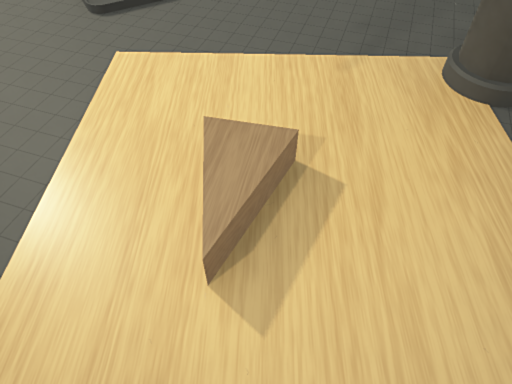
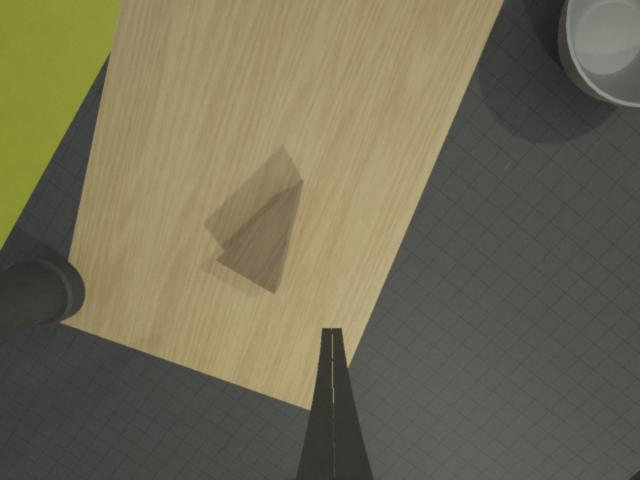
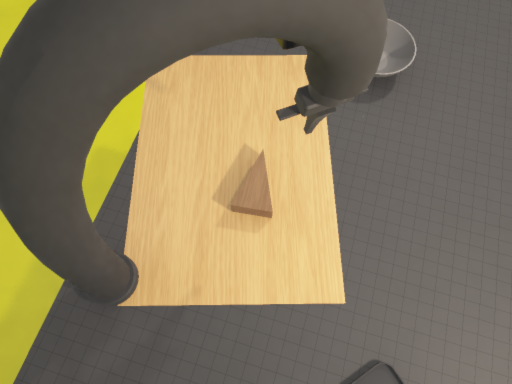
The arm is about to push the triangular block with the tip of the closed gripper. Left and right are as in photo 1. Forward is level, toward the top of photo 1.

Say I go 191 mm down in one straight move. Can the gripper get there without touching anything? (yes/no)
yes
